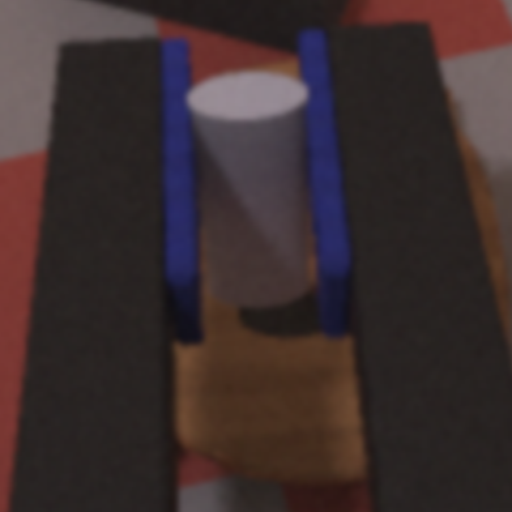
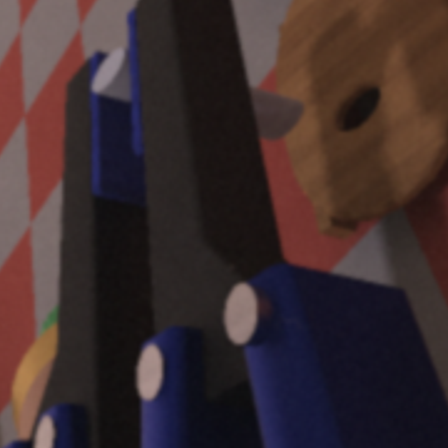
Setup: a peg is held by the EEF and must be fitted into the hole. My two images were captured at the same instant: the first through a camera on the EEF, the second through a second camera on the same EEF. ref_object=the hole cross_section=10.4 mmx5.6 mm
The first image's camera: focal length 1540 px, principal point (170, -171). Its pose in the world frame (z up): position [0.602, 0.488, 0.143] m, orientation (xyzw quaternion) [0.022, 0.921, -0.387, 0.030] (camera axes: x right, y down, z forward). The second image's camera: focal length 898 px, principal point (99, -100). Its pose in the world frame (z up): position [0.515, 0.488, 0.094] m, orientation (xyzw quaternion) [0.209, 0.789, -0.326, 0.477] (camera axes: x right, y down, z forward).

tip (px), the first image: (259, 285)
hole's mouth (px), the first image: (292, 309)
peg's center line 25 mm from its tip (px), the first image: (249, 123)
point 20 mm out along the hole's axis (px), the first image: (287, 195)
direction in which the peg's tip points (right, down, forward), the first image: [0.07, 0.71, 0.70]
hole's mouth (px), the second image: (355, 107)
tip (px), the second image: (284, 120)
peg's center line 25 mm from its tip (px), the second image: (132, 77)
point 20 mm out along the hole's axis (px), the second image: (243, 73)
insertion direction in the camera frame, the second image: [0.89, 0.32, 0.33]
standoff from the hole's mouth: 11 mm
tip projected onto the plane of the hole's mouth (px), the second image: (348, 139)
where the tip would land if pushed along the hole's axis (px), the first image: (263, 346)

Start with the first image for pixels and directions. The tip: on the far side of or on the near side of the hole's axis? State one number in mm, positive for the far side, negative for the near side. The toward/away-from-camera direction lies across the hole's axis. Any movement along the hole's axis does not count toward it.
-4

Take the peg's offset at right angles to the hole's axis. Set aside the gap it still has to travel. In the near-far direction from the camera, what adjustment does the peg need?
Move it farther from the camera.
